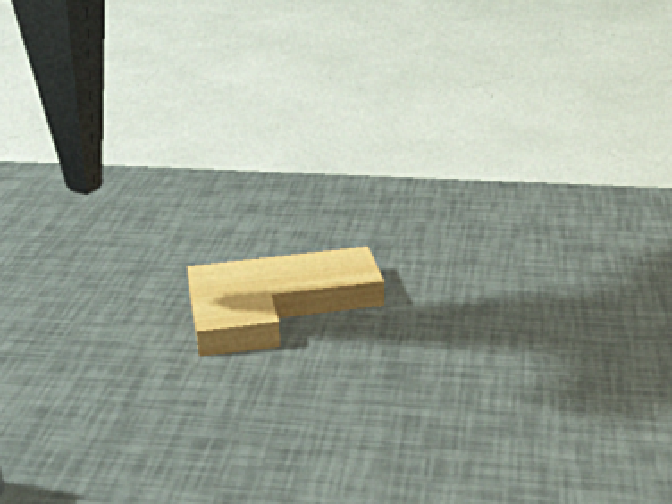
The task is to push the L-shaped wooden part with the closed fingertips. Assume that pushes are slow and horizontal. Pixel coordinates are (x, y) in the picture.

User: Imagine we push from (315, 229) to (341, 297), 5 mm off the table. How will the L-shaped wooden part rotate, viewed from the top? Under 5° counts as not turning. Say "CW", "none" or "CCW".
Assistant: CW
